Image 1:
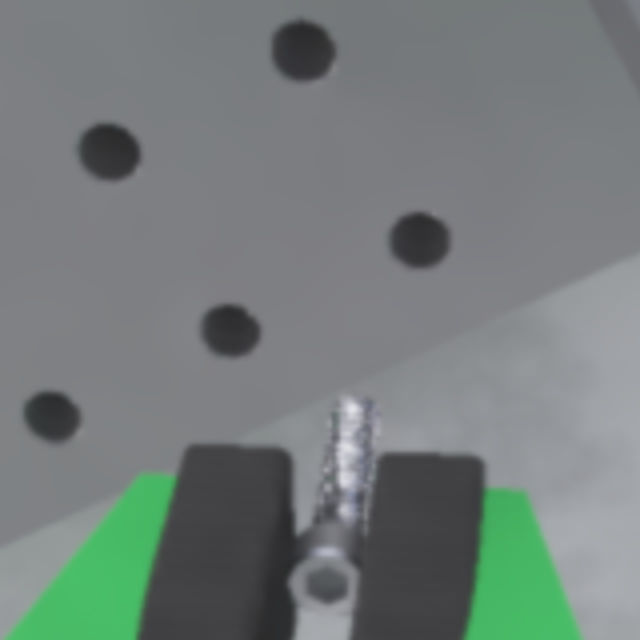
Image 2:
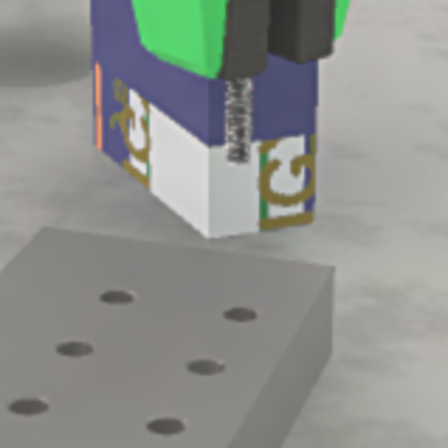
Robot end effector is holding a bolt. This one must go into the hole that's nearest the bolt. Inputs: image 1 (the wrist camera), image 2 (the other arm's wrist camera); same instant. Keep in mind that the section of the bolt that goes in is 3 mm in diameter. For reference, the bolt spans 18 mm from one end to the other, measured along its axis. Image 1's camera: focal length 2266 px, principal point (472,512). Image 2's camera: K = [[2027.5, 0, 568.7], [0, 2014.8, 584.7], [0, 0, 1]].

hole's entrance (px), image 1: (419,242)
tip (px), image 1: (356,414)
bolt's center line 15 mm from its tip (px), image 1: (332,555)
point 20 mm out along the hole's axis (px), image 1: (394,388)
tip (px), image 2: (237,161)
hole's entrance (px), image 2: (240,313)
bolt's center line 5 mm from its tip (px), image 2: (239,119)
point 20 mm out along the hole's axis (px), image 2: (241,156)
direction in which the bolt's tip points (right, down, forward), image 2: [-0.11, 0.84, 0.52]
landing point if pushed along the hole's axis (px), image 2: (236,322)
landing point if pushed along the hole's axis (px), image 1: (386,262)

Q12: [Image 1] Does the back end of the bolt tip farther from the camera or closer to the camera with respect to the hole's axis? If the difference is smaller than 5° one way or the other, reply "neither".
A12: neither

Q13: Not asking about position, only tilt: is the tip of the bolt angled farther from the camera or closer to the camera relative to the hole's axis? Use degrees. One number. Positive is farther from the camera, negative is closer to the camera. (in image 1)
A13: -1

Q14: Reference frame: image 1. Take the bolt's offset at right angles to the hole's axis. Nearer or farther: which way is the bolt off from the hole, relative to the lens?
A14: Farther

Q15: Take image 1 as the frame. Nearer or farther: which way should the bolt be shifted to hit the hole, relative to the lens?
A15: Nearer
